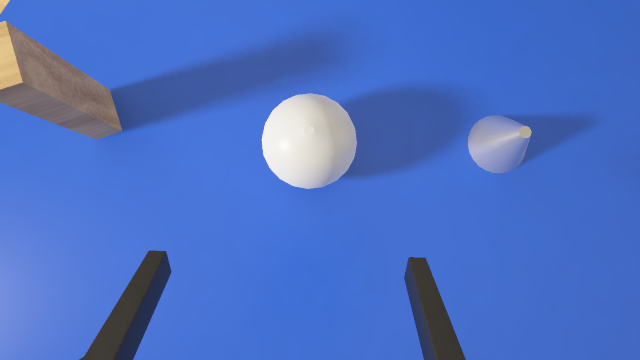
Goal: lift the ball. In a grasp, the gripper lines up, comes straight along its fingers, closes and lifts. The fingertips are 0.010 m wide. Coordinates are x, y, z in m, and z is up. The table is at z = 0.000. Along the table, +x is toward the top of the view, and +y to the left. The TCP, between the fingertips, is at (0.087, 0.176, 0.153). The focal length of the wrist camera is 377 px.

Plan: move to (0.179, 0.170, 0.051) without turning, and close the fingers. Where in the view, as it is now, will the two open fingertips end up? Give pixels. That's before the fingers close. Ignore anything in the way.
(244, 99) and (371, 103)

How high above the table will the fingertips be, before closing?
0.051 m

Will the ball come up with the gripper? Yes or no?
No

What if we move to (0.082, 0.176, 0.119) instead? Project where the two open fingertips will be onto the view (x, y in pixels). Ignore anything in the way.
(198, 265) and (386, 270)

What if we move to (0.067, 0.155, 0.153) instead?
(228, 322) and (468, 327)

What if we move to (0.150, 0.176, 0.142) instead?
(187, 94) and (395, 101)
